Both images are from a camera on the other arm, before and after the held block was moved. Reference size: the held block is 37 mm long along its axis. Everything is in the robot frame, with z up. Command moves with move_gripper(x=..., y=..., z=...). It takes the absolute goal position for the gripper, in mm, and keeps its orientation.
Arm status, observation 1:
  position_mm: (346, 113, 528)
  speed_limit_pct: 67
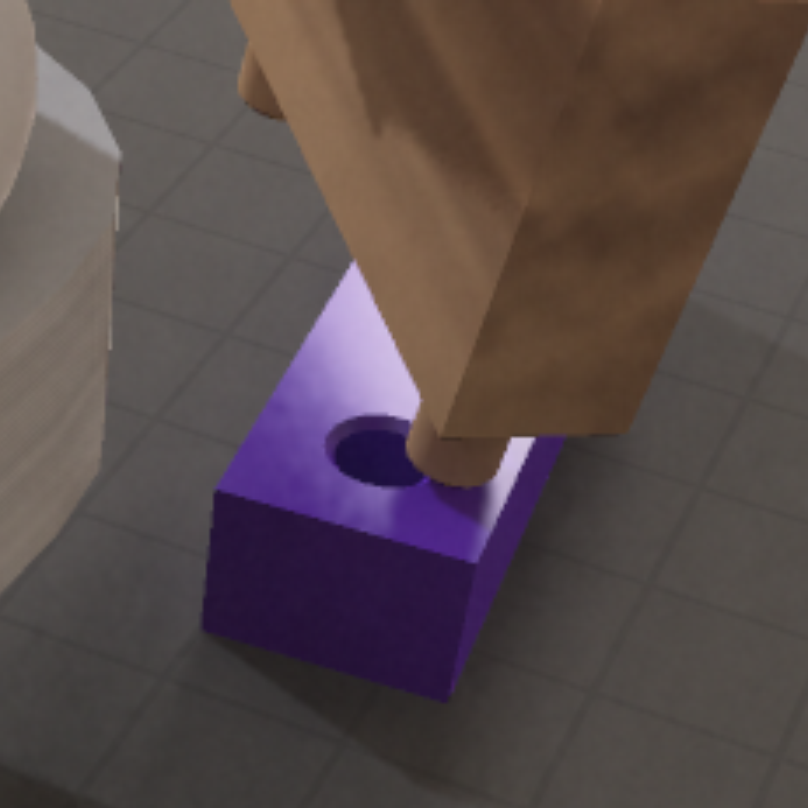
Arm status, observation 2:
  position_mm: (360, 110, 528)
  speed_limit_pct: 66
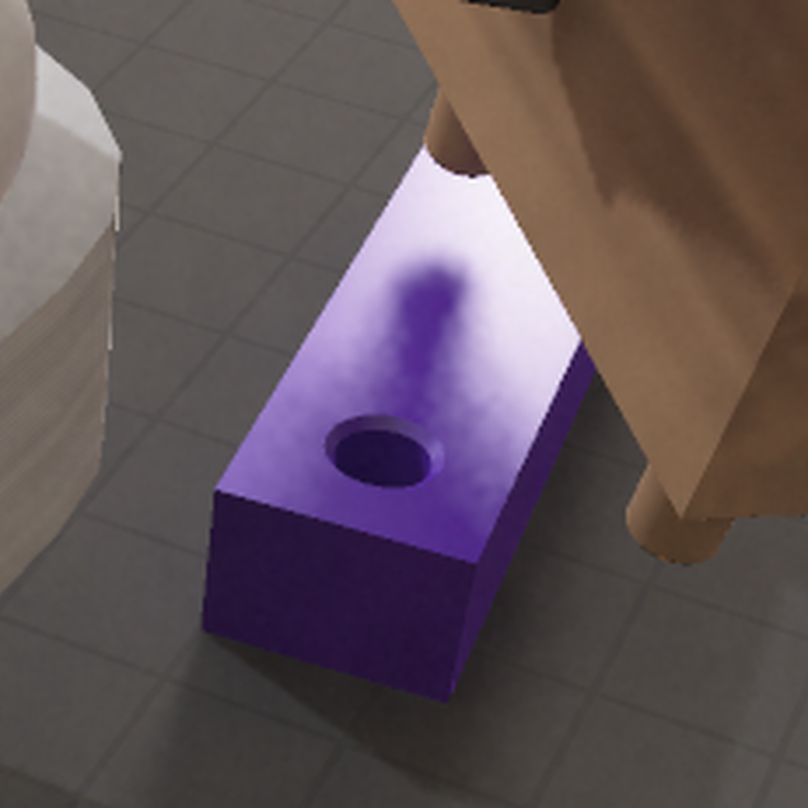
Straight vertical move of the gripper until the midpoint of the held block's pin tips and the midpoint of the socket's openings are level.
move_gripper(x=360, y=110, z=526)
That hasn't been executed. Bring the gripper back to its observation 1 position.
move_gripper(x=346, y=113, z=528)
